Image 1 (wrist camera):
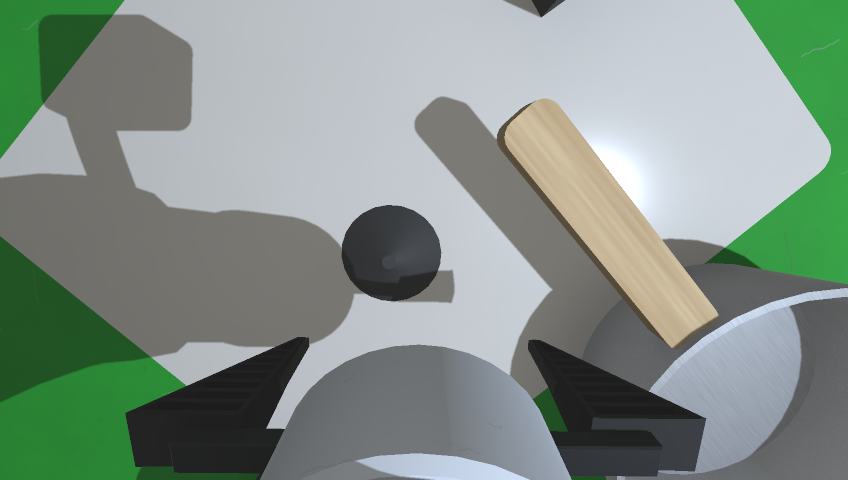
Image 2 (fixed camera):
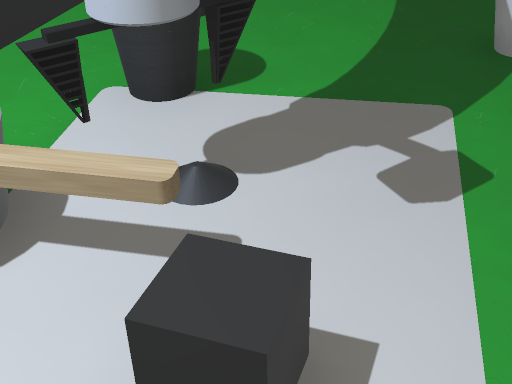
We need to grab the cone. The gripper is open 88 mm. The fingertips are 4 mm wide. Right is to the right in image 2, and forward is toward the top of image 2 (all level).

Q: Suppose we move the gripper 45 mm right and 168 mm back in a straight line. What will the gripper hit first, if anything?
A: The pan
